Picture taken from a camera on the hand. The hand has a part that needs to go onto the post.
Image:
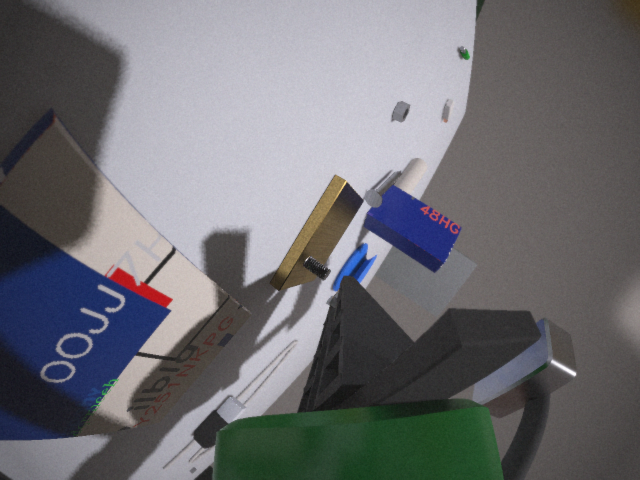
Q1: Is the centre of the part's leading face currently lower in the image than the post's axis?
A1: Yes

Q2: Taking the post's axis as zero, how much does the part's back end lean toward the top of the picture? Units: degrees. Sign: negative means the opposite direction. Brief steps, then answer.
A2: Leading end at (337, 293)
10 mm back along its center line: (355, 308)
If it were straight, that would be at (356, 307)
The difference has a component of 1.1 px toward the bottom of the picture
At about 2.4 px/mm, that's 1.1 / 2.4 = 0.5 mm
Its back end leans asin(0.5 / 10) = 3° that way, so its leading end points toward the top of the picture
Answer: -3

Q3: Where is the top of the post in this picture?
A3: (327, 275)

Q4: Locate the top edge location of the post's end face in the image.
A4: (331, 270)

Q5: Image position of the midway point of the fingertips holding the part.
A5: (341, 290)

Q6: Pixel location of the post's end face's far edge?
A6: (328, 276)

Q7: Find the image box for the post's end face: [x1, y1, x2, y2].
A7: [323, 270, 331, 281]

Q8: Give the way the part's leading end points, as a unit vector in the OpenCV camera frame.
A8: [-0.77, -0.57, 0.29]

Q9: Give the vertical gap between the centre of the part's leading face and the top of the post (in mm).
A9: 8.2

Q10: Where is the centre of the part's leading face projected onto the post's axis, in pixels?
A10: (342, 286)

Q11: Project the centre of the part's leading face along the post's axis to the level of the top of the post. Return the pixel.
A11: (321, 282)

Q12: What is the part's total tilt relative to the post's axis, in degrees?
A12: 3
